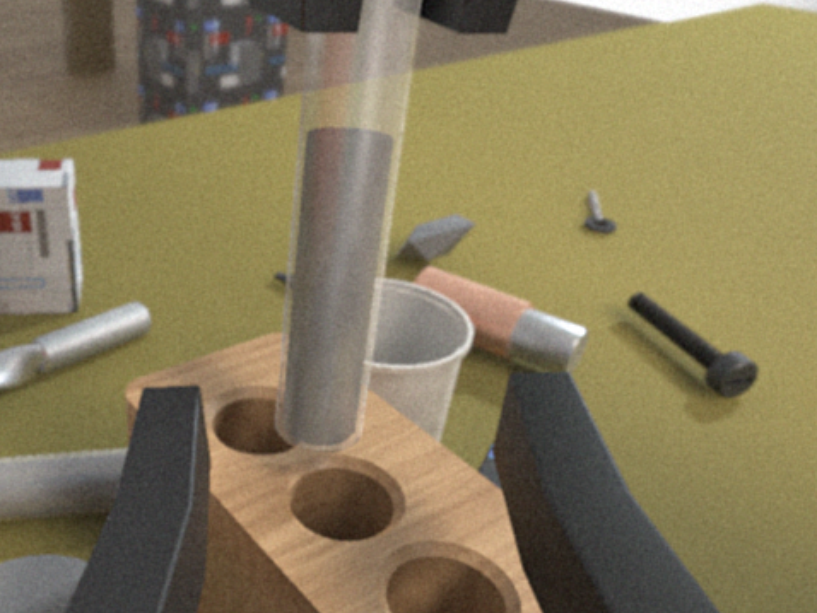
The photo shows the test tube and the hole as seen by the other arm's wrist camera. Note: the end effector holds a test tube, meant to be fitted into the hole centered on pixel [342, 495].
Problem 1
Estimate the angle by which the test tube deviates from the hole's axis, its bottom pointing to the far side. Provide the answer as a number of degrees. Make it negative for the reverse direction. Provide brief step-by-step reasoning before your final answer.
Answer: If it were straight, the test tube would be seen about 52° from end-on
It's seen about 59° from end-on
Its top leans 59 - 52 = 7° to the far side, so its bottom points to the near side
Final answer: -7

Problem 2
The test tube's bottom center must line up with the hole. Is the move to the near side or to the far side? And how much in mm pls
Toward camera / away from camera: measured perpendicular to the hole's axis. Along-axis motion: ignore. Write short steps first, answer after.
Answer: Bottom at (317, 431), hole at (342, 495)
Gap along the axis ≈ 8.0 mm
Pushed straight in, it lands at (314, 462)
Its miss has a component of 28.6 px to the far side
Scale that way ≈ 3.41 px/mm
Offset = 28.6 / 3.41 = 8.4 mm
Final answer: 8.4 mm to the near side
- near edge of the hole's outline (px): (338, 533)
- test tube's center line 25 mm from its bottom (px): (330, 314)
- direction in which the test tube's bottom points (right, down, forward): [-0.05, 0.90, 0.44]
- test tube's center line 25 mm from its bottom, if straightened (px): (329, 322)
